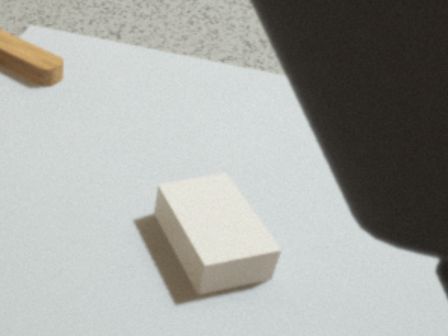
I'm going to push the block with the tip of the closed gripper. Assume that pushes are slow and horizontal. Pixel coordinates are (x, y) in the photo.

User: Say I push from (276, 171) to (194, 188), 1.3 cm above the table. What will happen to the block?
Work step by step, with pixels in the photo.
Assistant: In the photo, it goes mostly left.
The center of mass is at (212, 230). Projected to the push's height, it's at (214, 223).
The push's line passes above the center of mass.
Pushing left, above the center of mass, turns it counterclockwise.
Answer: It slides, and turns counterclockwise by about 40° (seen from above).
